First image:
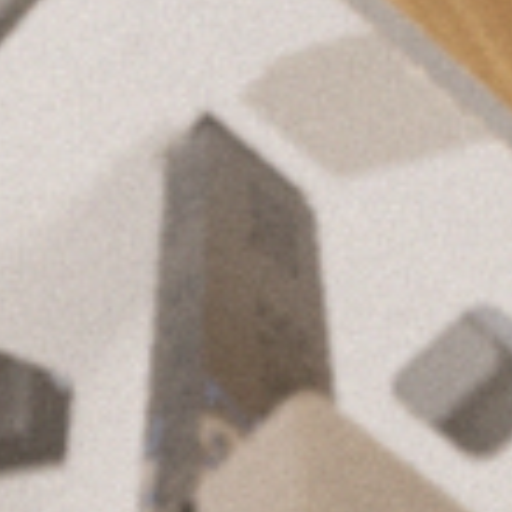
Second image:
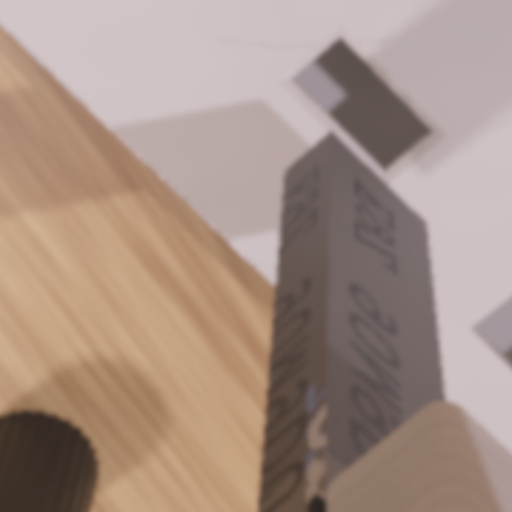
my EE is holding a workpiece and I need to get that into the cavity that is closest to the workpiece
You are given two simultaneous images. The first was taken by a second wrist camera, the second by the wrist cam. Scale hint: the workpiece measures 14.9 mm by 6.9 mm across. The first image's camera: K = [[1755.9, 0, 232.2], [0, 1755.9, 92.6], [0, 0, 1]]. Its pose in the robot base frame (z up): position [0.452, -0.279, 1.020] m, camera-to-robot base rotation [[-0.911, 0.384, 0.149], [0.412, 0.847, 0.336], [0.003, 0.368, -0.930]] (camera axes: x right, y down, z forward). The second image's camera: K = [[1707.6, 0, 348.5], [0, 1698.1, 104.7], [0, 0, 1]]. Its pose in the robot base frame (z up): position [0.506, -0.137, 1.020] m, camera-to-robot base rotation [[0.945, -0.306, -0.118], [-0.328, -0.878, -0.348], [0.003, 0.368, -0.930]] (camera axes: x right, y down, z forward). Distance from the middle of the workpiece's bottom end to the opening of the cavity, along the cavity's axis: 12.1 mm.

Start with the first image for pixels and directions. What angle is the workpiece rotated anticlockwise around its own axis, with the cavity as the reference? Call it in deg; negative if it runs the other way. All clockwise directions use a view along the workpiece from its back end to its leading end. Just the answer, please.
1.1
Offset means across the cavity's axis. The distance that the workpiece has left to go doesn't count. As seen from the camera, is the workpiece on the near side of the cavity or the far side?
near
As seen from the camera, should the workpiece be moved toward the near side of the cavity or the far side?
far
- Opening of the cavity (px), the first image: (236, 180)
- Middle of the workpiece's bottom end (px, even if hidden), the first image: (240, 184)
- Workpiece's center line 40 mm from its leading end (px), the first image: (244, 384)
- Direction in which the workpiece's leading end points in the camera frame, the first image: [0.00, -0.37, 0.93]
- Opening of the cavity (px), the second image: (362, 108)
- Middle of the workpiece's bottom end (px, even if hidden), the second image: (356, 192)
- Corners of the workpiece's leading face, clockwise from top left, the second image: (297, 167), (330, 138), (413, 218), (380, 246)
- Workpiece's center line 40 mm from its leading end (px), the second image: (359, 386)
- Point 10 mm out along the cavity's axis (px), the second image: (363, 143)
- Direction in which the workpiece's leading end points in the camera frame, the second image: [0.00, -0.37, 0.93]
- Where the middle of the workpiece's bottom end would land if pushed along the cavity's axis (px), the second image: (355, 149)
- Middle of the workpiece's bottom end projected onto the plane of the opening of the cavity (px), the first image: (239, 138)
